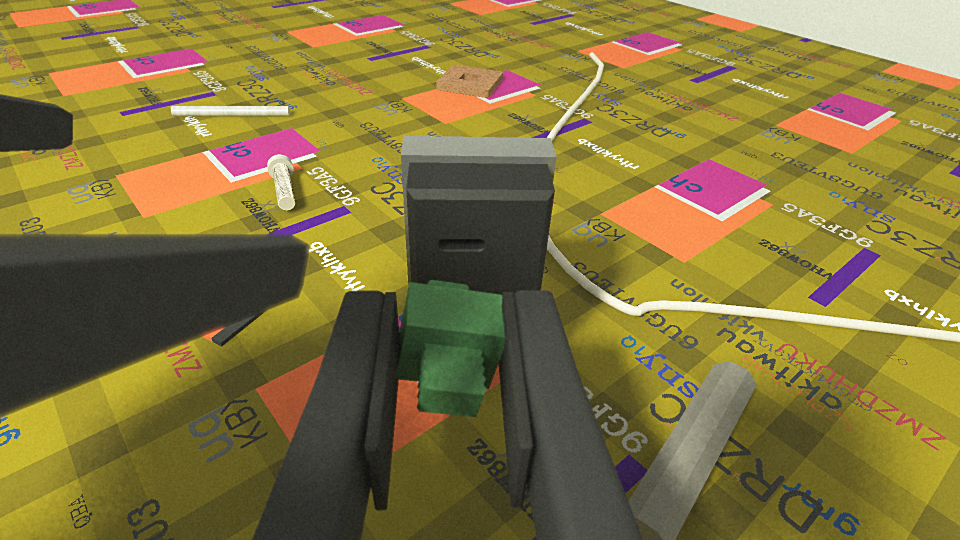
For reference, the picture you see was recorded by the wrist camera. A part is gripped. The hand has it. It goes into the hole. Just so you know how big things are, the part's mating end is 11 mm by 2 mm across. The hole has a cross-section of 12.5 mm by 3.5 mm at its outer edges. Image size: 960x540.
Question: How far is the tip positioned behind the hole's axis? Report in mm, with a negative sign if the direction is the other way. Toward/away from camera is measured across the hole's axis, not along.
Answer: 6
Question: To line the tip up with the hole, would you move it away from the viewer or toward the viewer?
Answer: toward
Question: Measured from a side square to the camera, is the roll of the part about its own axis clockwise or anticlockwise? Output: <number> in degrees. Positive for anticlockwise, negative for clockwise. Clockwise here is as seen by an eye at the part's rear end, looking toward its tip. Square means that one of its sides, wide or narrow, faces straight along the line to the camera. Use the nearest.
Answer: -12
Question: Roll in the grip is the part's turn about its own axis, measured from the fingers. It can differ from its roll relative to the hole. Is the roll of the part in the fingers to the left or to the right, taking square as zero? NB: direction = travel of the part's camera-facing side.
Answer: right
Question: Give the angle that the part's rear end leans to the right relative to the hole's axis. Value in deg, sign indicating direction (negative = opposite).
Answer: 1
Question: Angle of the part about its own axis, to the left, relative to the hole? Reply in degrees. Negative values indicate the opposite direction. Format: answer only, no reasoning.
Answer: -11
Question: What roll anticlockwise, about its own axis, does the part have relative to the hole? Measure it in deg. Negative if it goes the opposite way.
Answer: -11
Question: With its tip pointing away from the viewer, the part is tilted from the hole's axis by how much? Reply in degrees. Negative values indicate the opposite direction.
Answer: 1
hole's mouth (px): (461, 245)
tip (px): (448, 284)
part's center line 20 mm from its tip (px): (449, 339)
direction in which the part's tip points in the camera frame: [-0.06, -0.62, 0.79]
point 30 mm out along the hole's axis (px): (463, 324)
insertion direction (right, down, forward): [-0.04, -0.63, 0.77]
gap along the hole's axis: 9 mm
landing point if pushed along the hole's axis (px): (448, 262)
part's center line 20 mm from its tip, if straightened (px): (448, 340)
